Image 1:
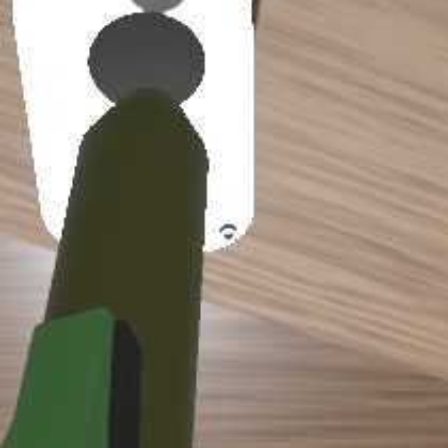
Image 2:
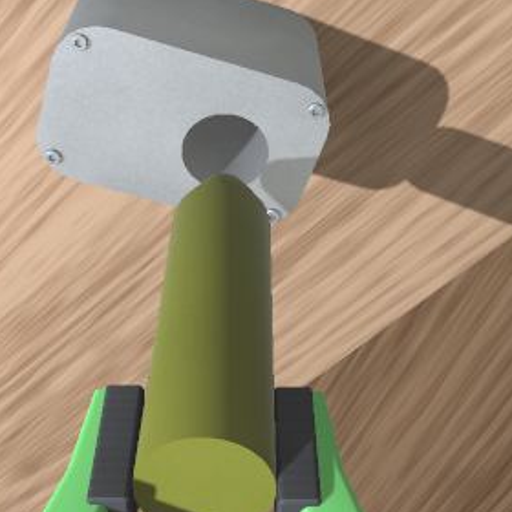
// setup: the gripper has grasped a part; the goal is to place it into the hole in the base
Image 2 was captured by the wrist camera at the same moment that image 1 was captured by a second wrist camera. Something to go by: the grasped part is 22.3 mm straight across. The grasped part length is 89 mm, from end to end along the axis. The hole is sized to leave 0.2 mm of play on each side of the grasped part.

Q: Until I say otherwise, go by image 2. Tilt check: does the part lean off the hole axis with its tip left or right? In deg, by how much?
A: 0.7 deg right

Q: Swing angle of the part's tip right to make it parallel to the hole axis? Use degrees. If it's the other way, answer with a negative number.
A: -0.7

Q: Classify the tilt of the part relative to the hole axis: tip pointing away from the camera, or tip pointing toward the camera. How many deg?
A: 2.8 deg away

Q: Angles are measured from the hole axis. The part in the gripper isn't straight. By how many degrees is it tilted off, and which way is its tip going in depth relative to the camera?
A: 2.8°, tip away from the camera

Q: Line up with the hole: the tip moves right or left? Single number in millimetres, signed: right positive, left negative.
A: 0

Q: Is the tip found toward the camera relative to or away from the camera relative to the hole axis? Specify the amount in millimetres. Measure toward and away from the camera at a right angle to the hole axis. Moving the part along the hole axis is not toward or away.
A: 1 mm away
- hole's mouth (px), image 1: (146, 63)
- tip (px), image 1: (149, 115)
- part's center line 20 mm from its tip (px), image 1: (140, 185)
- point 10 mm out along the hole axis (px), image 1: (145, 92)
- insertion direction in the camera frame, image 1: [0.02, -0.58, 0.81]
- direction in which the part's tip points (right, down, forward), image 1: [0.06, -0.60, 0.80]
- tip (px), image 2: (223, 195)
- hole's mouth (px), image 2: (225, 152)
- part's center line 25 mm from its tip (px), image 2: (219, 253)
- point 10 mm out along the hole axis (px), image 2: (224, 173)
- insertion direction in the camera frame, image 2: [0.01, -0.56, 0.83]
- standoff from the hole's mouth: 18 mm
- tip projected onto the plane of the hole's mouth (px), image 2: (225, 156)
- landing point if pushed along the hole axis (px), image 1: (152, 61)
